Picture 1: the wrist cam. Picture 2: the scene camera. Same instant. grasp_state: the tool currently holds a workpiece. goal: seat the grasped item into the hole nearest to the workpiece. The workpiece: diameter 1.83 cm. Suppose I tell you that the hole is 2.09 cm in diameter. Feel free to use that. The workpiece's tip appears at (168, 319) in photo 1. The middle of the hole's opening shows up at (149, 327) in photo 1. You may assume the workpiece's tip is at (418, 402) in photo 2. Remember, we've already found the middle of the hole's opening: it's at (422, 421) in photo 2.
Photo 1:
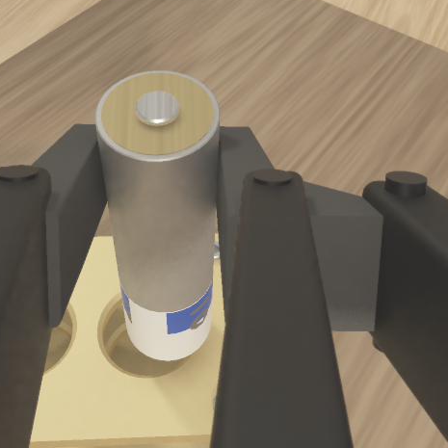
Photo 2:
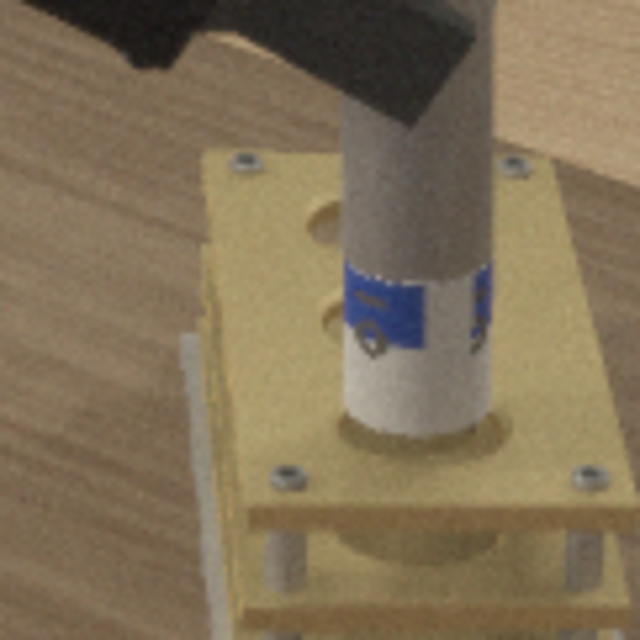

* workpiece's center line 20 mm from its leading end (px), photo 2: (418, 257)
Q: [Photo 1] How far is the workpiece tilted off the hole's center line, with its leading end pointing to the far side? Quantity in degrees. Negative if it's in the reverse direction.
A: 2.8
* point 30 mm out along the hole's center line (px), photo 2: (434, 205)
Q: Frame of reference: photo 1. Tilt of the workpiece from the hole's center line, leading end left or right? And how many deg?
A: right, 0.6°
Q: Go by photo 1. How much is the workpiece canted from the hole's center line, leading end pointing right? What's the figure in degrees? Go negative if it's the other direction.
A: 0.6
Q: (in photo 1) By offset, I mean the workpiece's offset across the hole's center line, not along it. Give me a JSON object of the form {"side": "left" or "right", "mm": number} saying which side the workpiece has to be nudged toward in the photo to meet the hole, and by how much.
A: {"side": "left", "mm": 4}
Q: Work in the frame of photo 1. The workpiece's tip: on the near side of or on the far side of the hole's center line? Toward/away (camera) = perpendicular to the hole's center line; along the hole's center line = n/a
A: near side
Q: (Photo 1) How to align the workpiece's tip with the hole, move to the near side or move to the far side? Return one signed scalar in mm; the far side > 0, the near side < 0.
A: 1
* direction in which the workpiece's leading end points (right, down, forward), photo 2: [-0.04, 0.85, 0.53]
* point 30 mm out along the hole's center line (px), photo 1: (143, 247)
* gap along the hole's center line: 5 mm
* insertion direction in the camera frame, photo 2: [-0.09, 0.84, 0.53]
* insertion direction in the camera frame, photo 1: [-0.02, 0.74, 0.68]
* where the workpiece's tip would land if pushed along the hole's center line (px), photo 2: (416, 438)
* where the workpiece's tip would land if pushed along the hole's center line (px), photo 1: (169, 331)
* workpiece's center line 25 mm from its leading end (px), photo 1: (165, 257)
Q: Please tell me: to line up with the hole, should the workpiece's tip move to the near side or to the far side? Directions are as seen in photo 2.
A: far side
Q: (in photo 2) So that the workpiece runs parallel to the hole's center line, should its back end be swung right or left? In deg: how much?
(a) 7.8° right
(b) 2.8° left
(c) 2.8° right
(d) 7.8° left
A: c
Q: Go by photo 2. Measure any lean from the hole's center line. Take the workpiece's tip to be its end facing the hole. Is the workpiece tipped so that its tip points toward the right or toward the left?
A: Its tip points toward the right.
